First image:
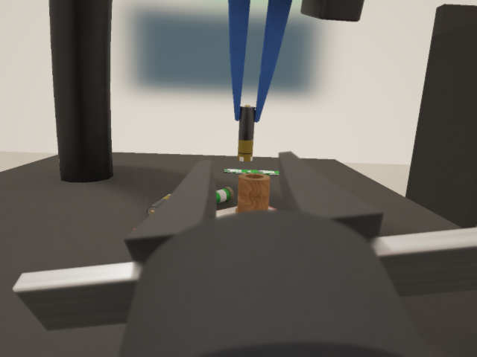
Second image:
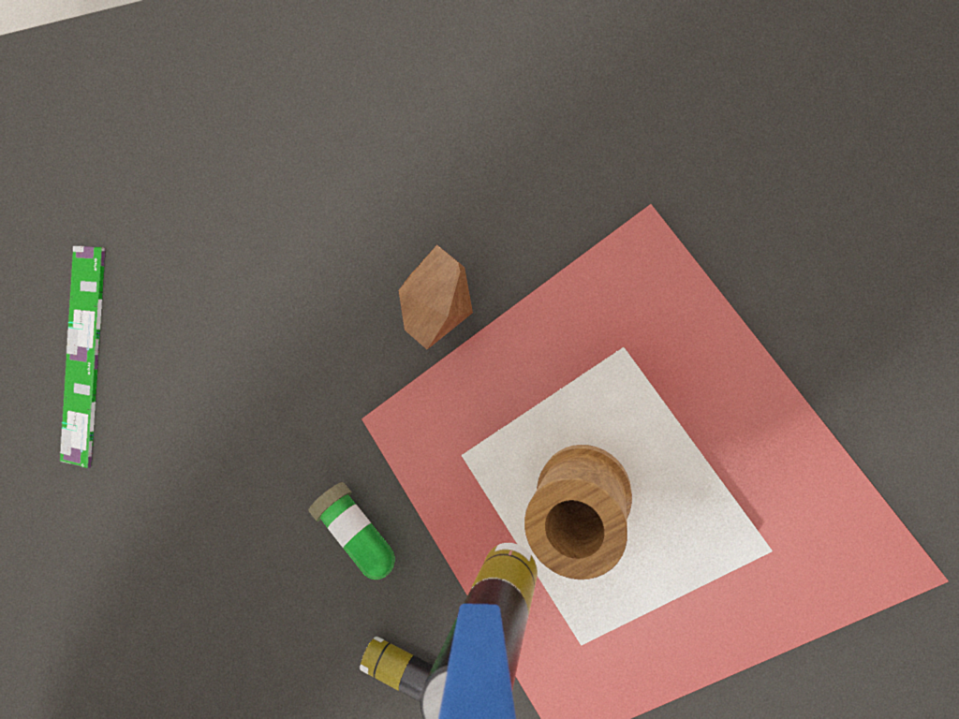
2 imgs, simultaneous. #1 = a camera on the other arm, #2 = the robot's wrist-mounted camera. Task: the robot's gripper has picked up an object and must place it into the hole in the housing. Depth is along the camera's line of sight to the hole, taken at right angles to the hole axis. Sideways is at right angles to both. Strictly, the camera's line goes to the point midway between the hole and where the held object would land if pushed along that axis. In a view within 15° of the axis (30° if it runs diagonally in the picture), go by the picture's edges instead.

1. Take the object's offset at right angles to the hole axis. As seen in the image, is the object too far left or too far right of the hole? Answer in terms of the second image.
Too far left
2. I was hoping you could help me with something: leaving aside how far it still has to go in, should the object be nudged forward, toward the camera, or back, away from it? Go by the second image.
forward
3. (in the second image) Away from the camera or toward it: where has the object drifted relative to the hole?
Away from it
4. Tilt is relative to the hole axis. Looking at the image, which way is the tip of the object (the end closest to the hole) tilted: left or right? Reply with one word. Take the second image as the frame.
left
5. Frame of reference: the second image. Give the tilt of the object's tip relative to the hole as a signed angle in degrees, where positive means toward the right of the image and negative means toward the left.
-4°
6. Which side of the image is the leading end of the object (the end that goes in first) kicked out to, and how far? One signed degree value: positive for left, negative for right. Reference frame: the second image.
4°
